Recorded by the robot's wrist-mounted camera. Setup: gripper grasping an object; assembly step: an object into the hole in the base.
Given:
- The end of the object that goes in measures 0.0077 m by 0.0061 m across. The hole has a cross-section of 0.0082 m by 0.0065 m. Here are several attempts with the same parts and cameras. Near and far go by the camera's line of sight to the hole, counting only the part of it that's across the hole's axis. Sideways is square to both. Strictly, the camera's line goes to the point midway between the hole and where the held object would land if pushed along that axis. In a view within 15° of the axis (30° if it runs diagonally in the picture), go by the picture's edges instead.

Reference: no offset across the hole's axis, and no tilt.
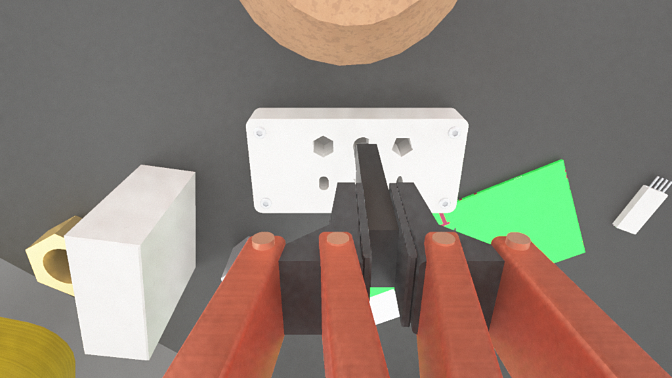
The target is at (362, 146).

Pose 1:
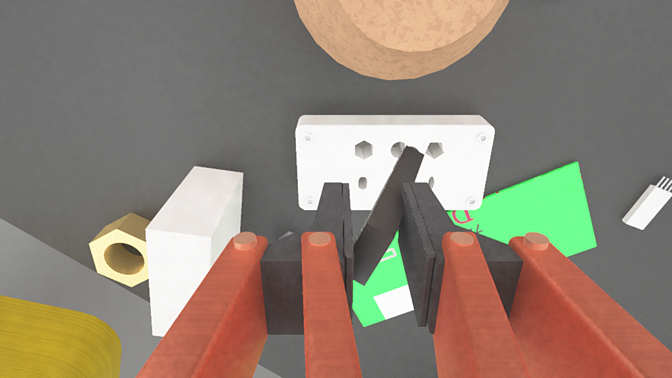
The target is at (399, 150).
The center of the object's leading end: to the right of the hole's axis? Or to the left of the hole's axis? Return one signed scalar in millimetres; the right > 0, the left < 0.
3.5

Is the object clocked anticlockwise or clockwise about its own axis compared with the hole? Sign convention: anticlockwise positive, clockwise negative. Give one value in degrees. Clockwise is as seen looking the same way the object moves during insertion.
-23

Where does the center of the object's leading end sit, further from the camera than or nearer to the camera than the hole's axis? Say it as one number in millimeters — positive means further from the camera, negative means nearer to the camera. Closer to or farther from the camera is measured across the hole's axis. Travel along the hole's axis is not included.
-6.5

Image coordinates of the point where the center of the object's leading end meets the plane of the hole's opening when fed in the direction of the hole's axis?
(401, 134)
